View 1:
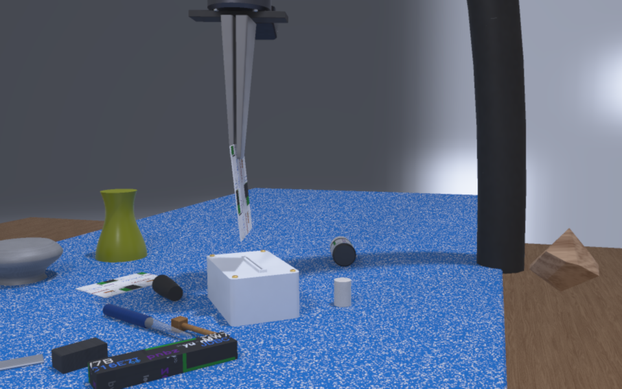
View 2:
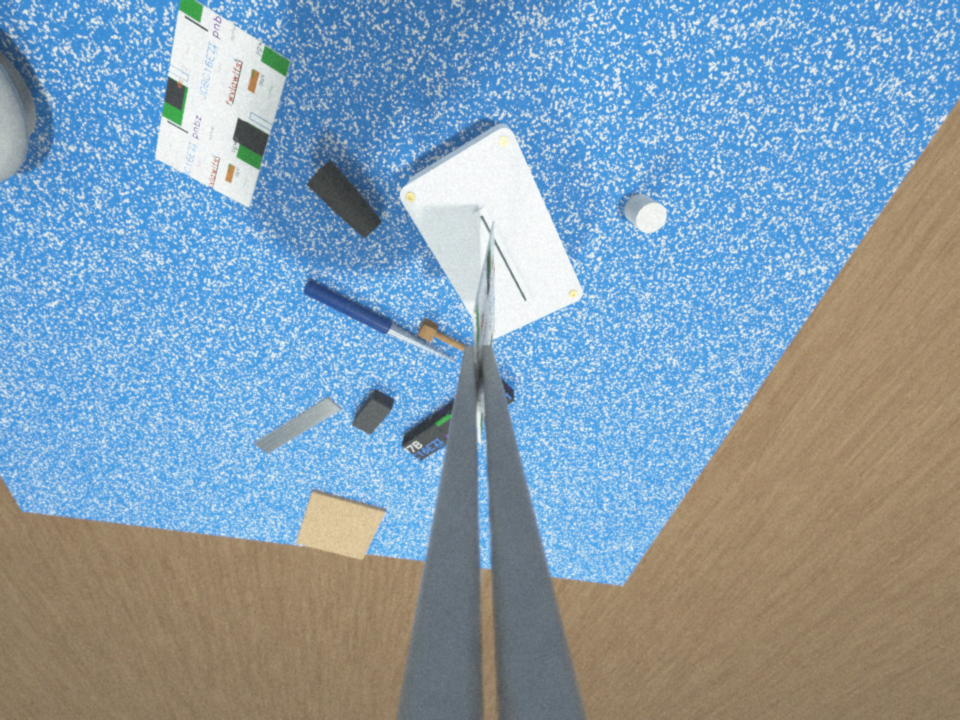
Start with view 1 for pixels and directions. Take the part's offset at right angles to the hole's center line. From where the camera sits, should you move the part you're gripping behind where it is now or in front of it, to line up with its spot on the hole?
In front
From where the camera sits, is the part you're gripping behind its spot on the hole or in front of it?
Behind
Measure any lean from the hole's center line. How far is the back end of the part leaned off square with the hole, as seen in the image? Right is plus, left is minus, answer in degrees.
-5.1°
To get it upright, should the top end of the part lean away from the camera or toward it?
away
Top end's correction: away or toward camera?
away
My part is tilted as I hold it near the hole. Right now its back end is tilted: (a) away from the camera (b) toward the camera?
b
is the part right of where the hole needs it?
no
